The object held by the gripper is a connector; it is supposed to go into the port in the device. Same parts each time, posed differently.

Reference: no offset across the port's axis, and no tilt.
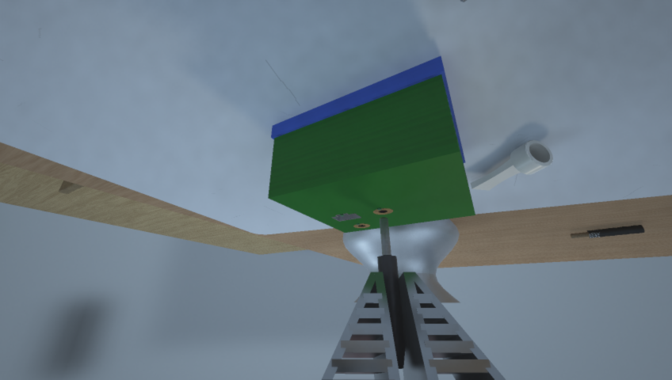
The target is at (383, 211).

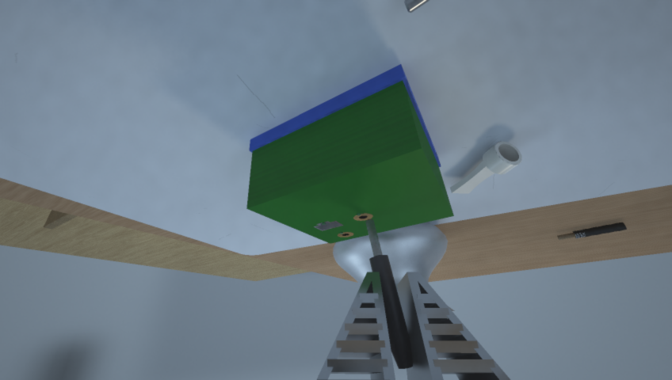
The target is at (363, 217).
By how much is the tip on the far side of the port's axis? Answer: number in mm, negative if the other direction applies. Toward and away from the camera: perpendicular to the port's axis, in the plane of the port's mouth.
-0.1

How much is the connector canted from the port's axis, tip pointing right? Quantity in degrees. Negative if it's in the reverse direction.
-6

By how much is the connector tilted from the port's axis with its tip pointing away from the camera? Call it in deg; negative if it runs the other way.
-1

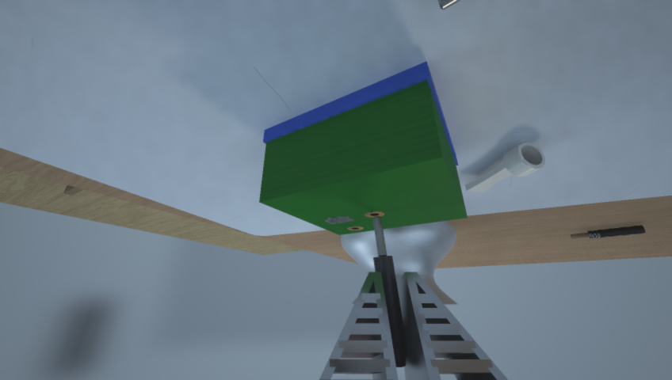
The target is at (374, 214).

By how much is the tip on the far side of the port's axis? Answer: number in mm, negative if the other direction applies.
-3.6

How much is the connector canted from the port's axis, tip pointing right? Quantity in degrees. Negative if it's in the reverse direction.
-4

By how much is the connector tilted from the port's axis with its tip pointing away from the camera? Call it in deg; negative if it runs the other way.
-6

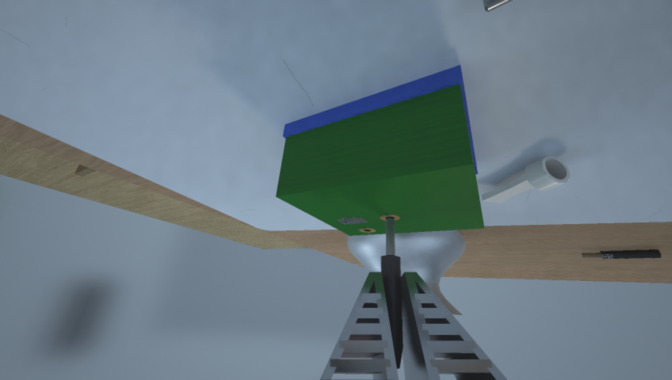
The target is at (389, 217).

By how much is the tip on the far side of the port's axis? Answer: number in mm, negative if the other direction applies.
-0.1

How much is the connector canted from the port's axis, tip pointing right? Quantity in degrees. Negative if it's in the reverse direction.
0

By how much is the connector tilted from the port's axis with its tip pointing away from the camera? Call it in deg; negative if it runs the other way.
0

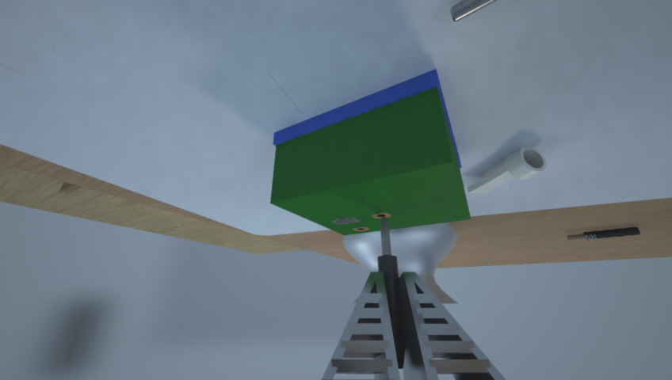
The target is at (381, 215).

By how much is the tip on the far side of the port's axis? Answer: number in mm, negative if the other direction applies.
-4.7

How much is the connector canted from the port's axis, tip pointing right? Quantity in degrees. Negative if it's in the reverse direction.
0

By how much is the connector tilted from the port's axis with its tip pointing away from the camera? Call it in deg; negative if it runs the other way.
0

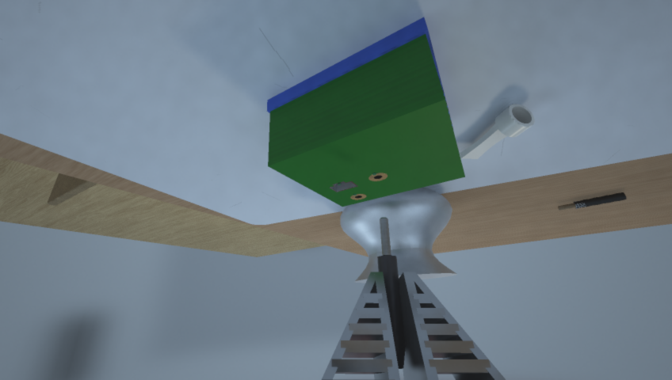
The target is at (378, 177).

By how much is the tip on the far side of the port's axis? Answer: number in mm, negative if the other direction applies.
1.1

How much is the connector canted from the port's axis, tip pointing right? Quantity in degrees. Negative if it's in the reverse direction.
3

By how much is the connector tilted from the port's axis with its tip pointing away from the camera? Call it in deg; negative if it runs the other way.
1

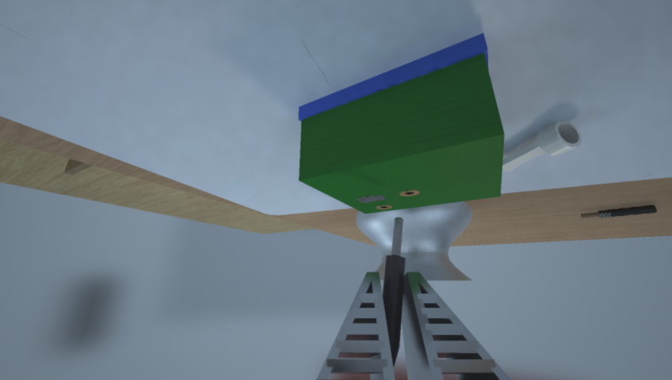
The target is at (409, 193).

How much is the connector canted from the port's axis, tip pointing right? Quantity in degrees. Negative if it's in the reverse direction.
9

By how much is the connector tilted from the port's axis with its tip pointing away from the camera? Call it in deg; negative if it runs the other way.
4

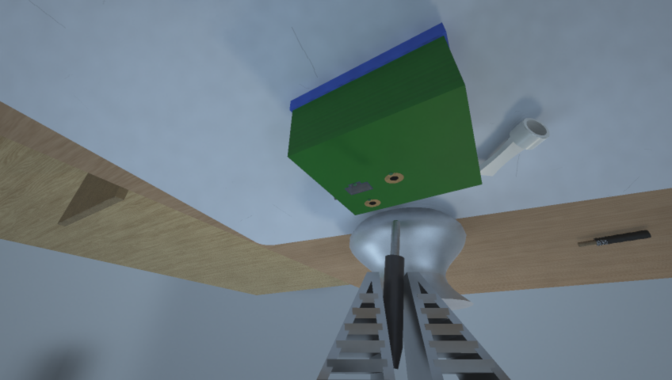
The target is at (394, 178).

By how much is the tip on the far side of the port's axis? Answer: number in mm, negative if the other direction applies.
6.8

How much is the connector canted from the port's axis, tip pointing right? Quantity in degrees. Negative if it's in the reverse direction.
9
